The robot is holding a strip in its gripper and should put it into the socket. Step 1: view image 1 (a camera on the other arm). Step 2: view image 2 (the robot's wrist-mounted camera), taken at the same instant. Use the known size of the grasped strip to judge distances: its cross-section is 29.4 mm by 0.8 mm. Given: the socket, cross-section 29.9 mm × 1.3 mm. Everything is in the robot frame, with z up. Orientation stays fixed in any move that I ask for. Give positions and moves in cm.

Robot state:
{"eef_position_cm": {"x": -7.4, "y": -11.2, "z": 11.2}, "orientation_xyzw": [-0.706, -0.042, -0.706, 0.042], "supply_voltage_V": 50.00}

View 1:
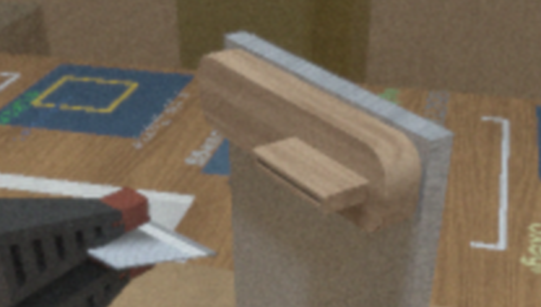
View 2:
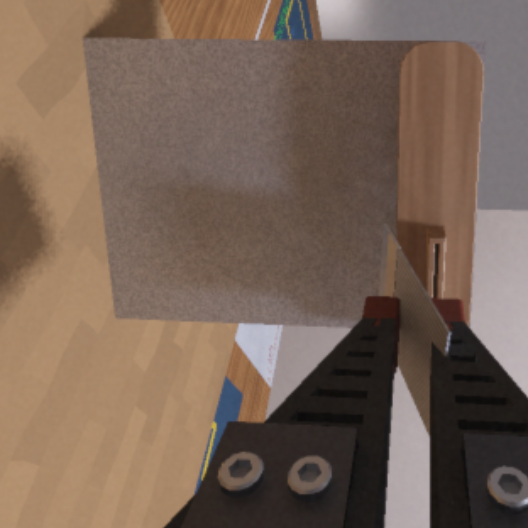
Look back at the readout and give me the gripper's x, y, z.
{"x": -7.4, "y": -11.2, "z": 11.2}
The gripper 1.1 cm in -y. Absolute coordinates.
{"x": -7.4, "y": -12.3, "z": 11.2}
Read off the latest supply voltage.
50.00 V
